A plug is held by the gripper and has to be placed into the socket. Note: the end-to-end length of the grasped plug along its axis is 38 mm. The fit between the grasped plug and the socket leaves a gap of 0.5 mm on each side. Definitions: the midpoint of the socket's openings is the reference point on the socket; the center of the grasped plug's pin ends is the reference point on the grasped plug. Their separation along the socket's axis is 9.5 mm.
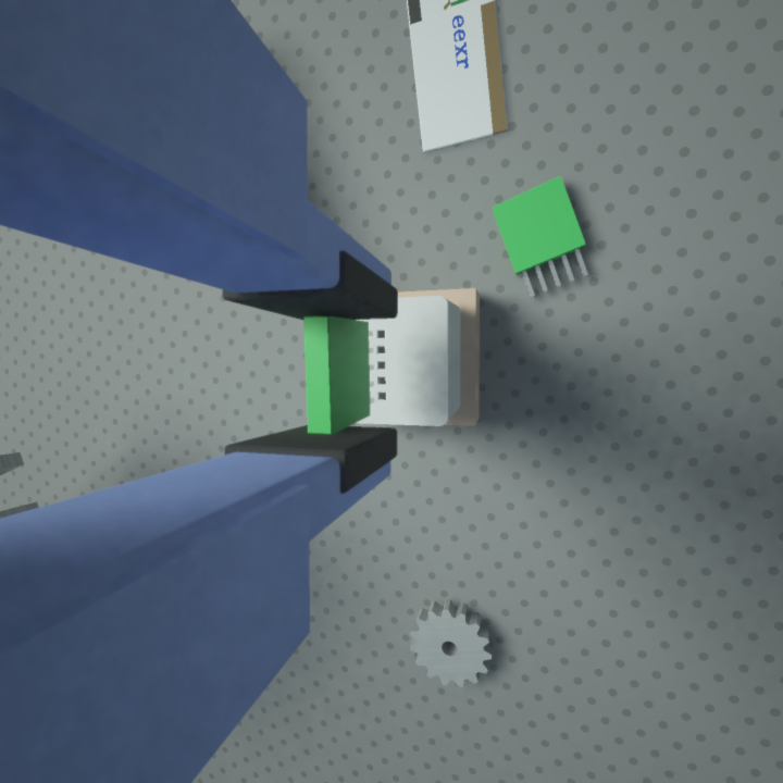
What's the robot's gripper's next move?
It's lined up and straight, so guide it straight in.
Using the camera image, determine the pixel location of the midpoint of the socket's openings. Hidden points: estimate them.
(381, 365)
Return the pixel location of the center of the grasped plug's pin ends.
(371, 367)
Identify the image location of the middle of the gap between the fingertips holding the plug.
(350, 373)
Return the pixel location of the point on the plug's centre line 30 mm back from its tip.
(332, 373)
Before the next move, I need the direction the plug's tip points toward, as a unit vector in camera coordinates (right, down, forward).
[0.27, -0.11, 0.96]
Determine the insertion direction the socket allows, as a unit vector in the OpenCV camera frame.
[0.27, -0.11, 0.96]
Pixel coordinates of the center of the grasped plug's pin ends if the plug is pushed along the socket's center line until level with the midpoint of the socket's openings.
(380, 365)
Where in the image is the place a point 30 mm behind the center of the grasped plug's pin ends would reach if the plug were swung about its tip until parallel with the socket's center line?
(332, 373)
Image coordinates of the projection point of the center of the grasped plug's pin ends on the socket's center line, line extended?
(372, 367)
